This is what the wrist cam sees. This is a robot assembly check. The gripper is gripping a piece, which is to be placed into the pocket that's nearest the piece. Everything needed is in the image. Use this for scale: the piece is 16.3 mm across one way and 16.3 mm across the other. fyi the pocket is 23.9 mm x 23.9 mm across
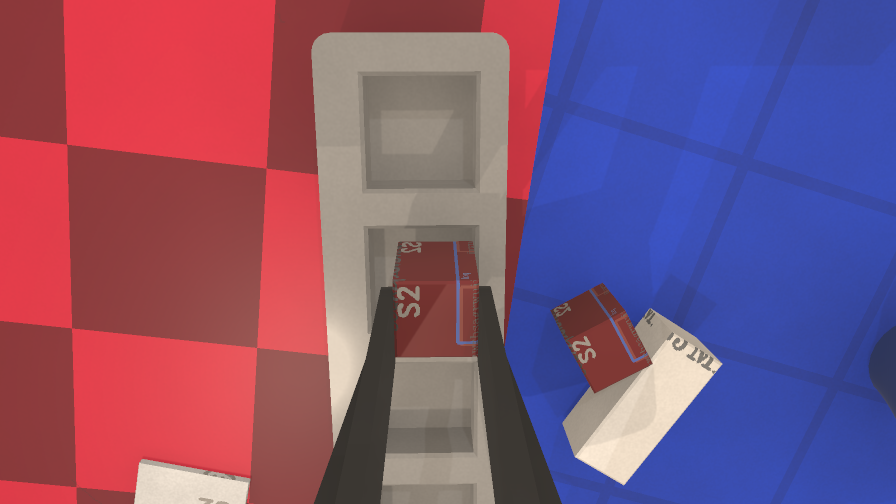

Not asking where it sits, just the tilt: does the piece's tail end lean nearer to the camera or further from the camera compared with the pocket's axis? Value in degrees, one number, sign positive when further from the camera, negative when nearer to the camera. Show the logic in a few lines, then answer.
Leading end at (435, 274)
20 mm back along its center line: (436, 314)
If it were straight, that would be at (436, 305)
The difference has a component of 8.9 px further from the camera
At about 4.82 px/mm, that's 8.9 / 4.82 = 1.8 mm
Its tail end leans asin(1.8 / 20) = 5° that way, so its leading end points nearer to the camera
=> 5

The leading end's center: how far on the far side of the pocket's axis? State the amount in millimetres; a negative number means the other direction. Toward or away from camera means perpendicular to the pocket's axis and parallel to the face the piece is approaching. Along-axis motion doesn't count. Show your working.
Leading end at (435, 274), pocket at (422, 280)
Gap along the axis ≈ 0.9 mm
Pushed straight in, it lands at (435, 273)
Its miss has a component of 7.1 px nearer to the camera
Scale that way ≈ 4.23 px/mm
Offset = 7.1 / 4.23 = 1.7 mm
=> -1.7

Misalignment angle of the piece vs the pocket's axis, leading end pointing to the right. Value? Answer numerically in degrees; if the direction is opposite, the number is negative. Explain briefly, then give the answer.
Leading end at (435, 274)
20 mm back along its center line: (436, 314)
If it were straight, that would be at (436, 305)
The difference has a component of 0.2 px to the right
At about 5.12 px/mm, that's 0.2 / 5.12 = 0.0 mm
Its tail end leans asin(0.0 / 20) = 0° that way
=> 0
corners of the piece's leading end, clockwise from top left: (400, 243), (470, 242), (469, 305), (402, 306)
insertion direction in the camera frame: [-0.02, -0.26, 0.96]
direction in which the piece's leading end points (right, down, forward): [-0.02, -0.35, 0.94]
